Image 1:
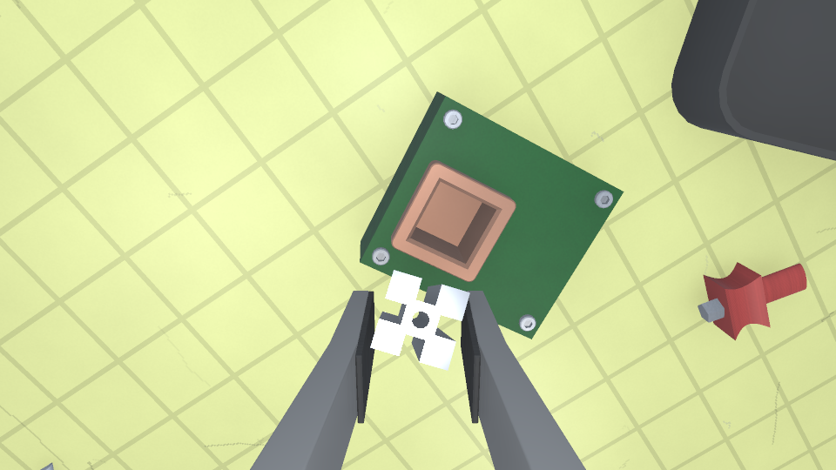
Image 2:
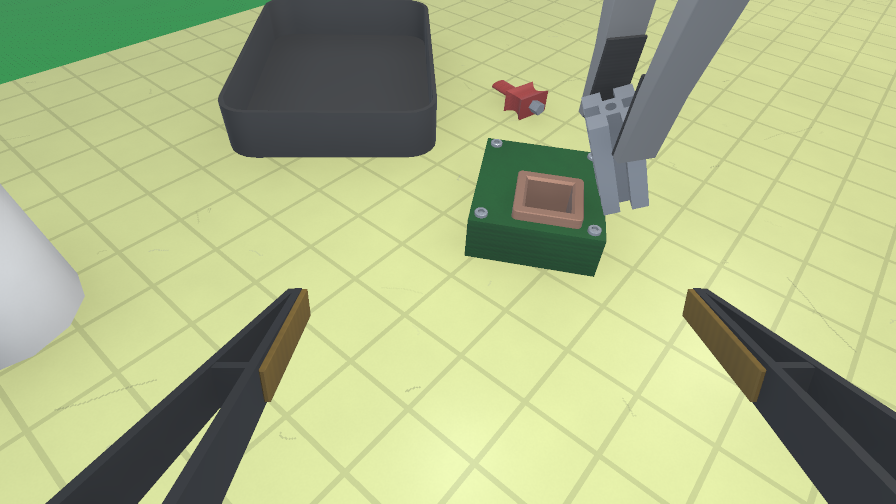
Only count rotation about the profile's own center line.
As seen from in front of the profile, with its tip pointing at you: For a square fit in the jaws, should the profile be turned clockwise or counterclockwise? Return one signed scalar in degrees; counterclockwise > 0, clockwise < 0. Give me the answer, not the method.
-17
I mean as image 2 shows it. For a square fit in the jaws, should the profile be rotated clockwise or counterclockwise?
Counterclockwise
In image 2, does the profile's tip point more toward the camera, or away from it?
Away
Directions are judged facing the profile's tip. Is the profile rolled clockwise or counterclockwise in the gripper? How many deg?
Counterclockwise, 17°
